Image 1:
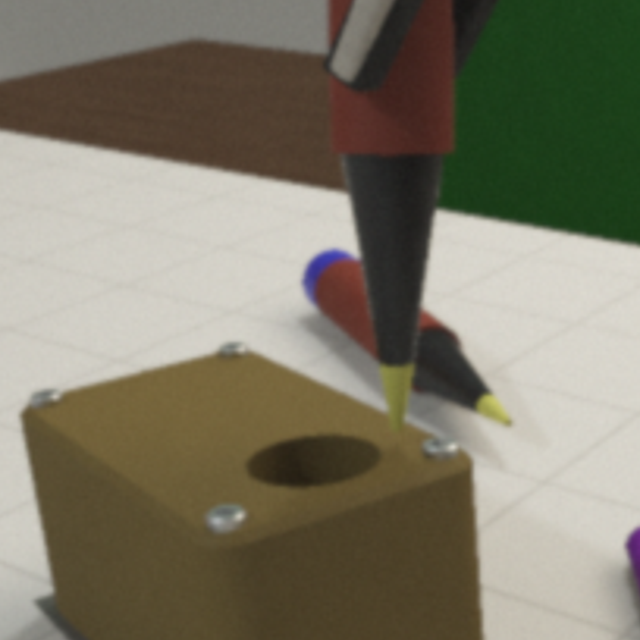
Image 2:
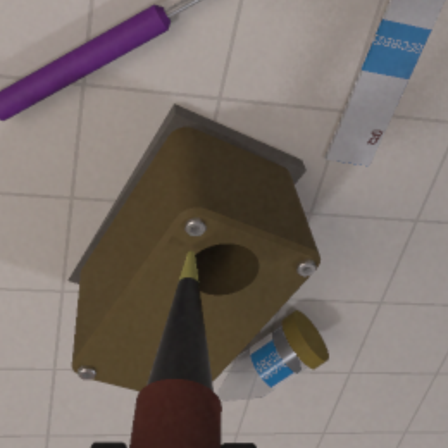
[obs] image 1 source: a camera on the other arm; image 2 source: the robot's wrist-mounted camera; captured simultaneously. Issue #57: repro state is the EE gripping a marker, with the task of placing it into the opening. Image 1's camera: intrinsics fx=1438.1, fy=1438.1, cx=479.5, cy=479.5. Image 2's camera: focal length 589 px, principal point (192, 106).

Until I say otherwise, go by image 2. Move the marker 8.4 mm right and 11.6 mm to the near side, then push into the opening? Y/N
No. That move goes the wrong way. Tilt the marker's rear end 8° right, pivoting on its leading end. Shift the marker 8.4 mm right and 11.6 mm to the far side. Then guide it straight in.
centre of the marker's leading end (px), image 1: (397, 430)
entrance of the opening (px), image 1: (313, 460)
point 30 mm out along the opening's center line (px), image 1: (294, 280)
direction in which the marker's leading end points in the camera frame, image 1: [0.00, 0.96, 0.27]
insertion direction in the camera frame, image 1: [0.06, 0.92, 0.40]
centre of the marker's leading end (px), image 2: (191, 253)
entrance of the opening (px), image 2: (222, 270)
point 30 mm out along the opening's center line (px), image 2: (238, 359)
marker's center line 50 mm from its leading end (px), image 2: (176, 428)
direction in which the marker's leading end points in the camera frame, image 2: [0.06, -0.54, 0.84]
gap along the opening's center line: 2.5 mm
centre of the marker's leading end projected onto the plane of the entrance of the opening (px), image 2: (190, 246)
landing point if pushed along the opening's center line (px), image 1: (398, 444)
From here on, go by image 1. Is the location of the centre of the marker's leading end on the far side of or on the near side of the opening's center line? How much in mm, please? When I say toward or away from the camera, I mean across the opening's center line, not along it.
far side, 3.1 mm
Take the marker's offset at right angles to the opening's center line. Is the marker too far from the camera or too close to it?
Too far from the camera, by 3.1 mm.
